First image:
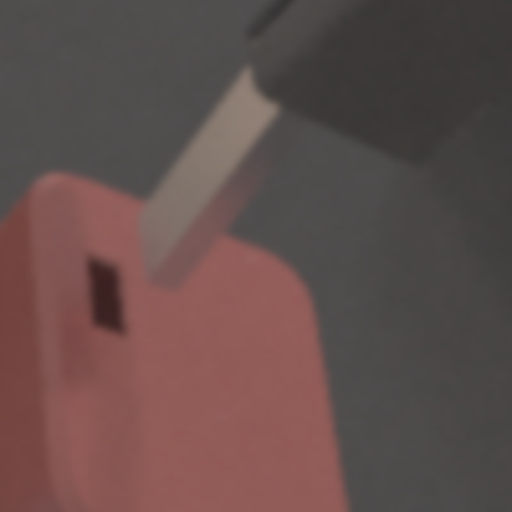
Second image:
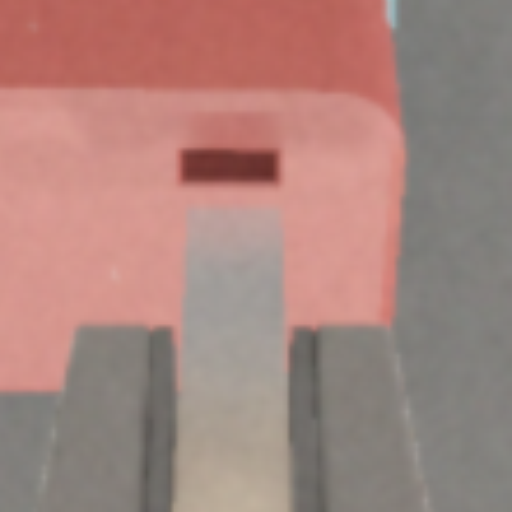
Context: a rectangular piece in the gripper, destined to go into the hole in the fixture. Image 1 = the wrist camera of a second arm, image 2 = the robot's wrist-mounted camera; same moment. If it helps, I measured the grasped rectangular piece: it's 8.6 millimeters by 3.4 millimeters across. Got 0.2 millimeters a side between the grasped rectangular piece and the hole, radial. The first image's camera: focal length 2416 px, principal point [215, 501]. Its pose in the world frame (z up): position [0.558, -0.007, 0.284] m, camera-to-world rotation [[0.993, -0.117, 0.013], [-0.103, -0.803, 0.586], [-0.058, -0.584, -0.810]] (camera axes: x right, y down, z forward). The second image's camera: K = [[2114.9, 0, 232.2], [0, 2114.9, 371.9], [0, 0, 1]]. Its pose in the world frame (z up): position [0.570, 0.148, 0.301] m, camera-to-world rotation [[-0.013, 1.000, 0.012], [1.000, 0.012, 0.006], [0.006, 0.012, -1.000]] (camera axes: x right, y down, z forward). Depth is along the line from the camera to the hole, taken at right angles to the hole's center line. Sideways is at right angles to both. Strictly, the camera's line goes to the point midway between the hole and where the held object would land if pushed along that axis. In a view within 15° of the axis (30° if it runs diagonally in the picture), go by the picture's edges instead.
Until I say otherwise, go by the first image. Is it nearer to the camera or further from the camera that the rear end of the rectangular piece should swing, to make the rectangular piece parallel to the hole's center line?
further
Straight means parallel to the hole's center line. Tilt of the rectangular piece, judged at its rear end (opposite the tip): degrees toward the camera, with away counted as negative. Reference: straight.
3°
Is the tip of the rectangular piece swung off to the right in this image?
Yes.
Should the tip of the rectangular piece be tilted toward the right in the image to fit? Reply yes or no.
no
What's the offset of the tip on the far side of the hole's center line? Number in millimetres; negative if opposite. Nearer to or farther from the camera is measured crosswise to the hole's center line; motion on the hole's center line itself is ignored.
1
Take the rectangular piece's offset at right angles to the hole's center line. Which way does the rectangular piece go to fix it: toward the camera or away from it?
Toward the camera, 1 mm.
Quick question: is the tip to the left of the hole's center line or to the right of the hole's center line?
right
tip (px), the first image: [157, 254]
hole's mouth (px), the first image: [108, 294]
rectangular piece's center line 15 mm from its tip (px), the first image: [234, 152]
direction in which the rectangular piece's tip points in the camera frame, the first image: [-0.49, 0.55, 0.68]
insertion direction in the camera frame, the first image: [-0.57, 0.53, 0.63]
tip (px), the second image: [234, 222]
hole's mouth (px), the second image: [228, 169]
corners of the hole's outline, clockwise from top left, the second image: [180, 151], [277, 153], [276, 186], [180, 185]
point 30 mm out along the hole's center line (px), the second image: [226, 375]
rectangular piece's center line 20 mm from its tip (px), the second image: [233, 342]
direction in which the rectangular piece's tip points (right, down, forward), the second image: [0.00, -0.55, 0.83]
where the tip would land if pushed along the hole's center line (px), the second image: [234, 181]
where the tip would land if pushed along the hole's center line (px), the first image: [119, 294]
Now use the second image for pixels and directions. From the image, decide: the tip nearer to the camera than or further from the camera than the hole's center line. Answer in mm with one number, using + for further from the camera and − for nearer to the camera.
1
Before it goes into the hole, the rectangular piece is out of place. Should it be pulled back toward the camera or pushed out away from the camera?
Pulled back
